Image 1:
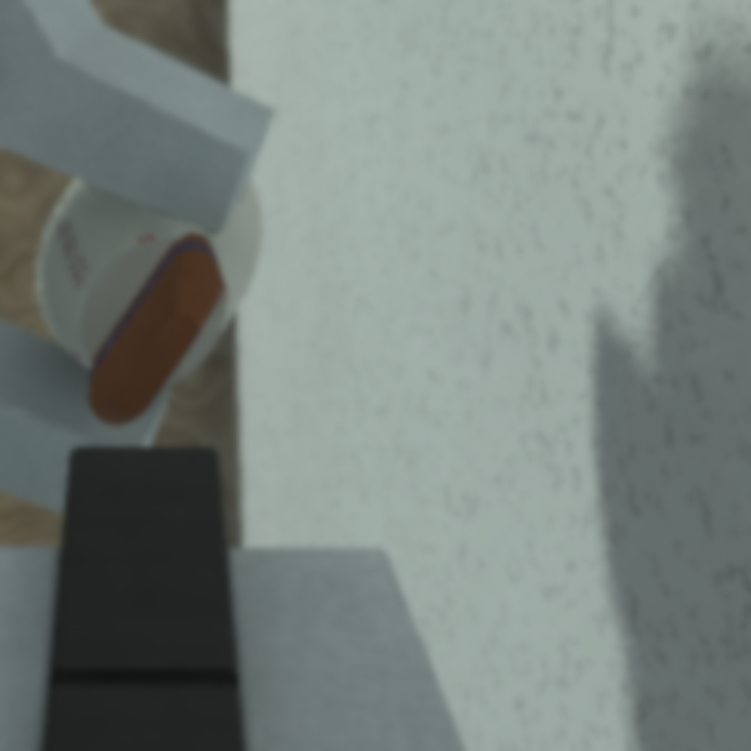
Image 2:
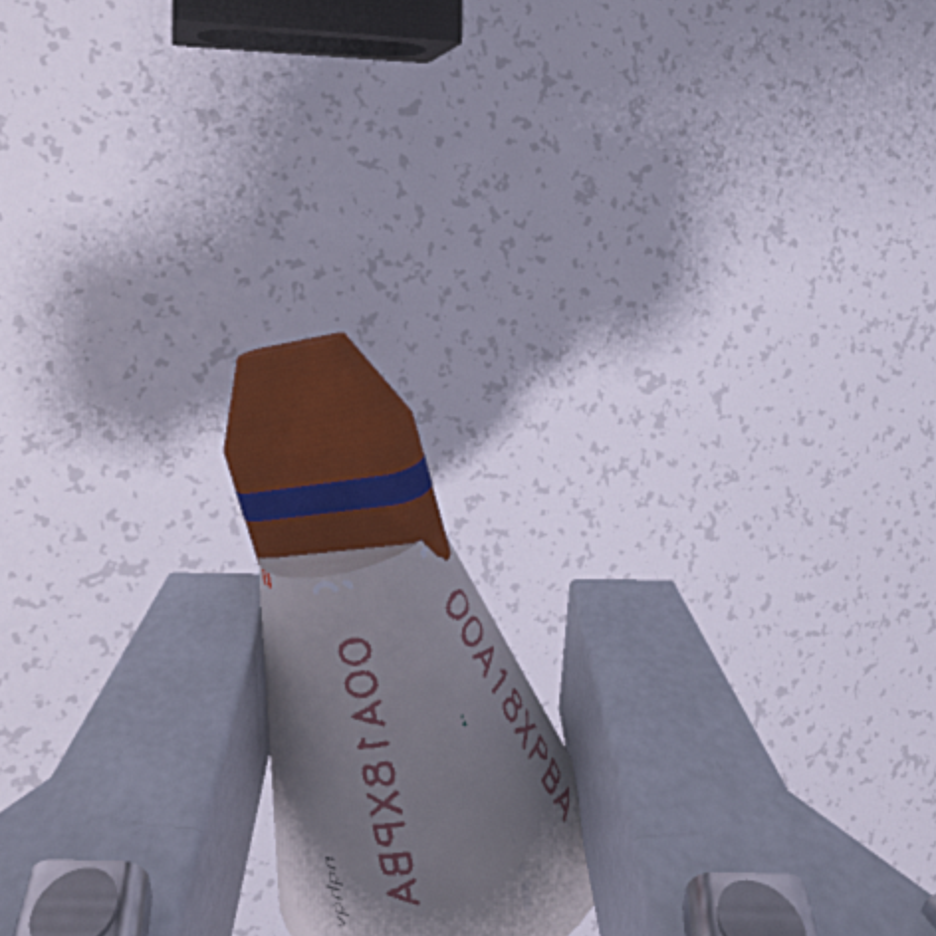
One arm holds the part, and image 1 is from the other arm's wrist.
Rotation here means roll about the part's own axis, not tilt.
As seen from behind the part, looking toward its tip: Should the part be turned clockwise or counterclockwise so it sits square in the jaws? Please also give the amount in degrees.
clockwise, 16.3 deg

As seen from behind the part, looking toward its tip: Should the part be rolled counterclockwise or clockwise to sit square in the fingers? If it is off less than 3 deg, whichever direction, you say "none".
clockwise

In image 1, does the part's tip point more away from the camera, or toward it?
toward
